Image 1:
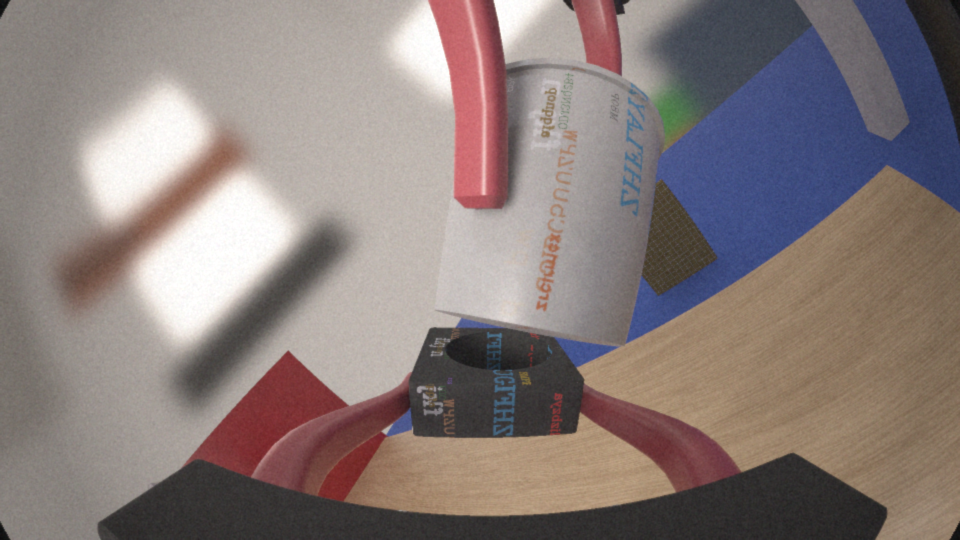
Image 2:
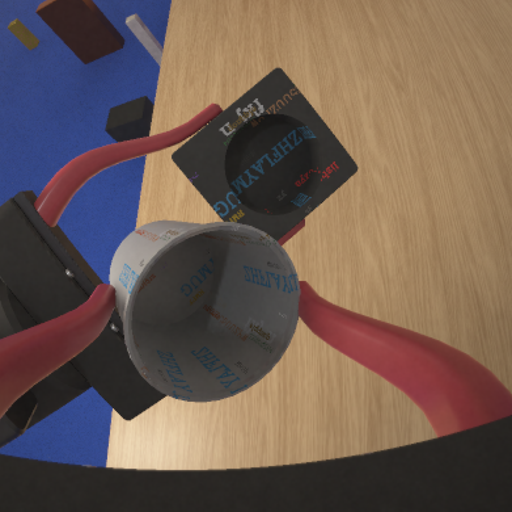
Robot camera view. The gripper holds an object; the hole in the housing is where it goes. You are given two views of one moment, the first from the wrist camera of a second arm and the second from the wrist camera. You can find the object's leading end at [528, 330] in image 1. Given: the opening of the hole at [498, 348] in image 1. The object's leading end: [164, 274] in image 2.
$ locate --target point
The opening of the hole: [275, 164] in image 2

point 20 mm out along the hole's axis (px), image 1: [499, 305]
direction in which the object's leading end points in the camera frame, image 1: [-0.21, 0.96, -0.17]
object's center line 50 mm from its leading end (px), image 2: [212, 312]
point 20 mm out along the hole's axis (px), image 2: [284, 166]
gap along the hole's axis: 0.0303 m
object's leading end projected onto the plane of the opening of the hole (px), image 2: [167, 257]
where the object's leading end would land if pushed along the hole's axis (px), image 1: [522, 434]
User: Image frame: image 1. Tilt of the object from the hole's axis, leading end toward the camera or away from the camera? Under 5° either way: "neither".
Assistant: toward
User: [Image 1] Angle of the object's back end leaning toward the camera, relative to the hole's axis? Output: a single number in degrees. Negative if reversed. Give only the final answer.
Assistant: -19
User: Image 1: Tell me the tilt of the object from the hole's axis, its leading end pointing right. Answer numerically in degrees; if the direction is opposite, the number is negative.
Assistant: -10
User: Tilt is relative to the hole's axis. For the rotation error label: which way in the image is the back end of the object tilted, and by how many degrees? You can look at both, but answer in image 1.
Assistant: Right, 10°
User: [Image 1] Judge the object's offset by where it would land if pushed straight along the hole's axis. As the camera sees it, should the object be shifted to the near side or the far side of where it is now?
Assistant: the far side
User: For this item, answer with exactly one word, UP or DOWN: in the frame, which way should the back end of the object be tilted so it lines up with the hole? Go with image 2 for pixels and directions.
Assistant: DOWN
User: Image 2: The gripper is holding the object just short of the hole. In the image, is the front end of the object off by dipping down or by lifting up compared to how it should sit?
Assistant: down
